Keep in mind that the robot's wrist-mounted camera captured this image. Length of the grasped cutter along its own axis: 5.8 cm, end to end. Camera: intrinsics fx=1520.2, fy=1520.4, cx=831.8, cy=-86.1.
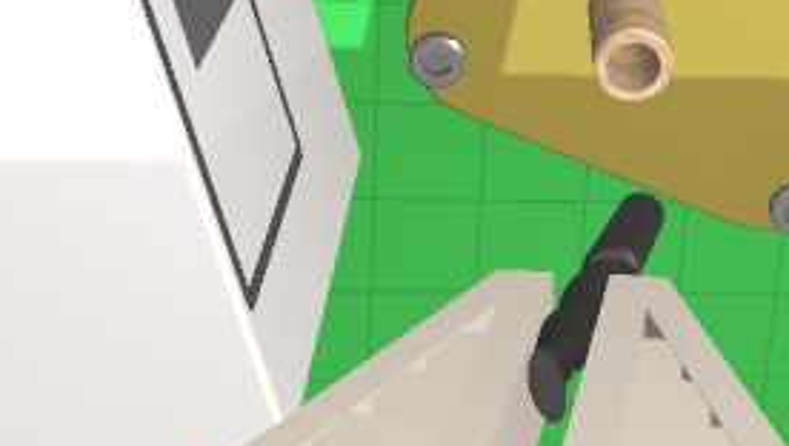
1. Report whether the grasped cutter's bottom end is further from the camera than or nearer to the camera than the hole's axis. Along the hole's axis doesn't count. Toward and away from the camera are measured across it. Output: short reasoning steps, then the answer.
Leading end at [641, 215], hole at [633, 67]
Gap along the axis ≈ 10.7 mm
Pushed straight in, it lands at [634, 167]
Its miss has a component of 98.6 px further from the camera
Scale that way ≈ 8.57 px/mm
Offset = 98.6 / 8.57 = 11.5 mm
Answer: Further
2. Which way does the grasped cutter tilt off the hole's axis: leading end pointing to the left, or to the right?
Right
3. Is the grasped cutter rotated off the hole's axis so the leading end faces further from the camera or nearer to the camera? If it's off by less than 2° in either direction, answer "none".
Further
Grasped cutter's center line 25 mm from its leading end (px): [610, 270]
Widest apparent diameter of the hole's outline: 54 px
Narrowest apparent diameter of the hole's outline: 49 px
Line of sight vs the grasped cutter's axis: 12°
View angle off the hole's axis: 24°
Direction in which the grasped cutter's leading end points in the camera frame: [-0.02, 0.01, 1.00]
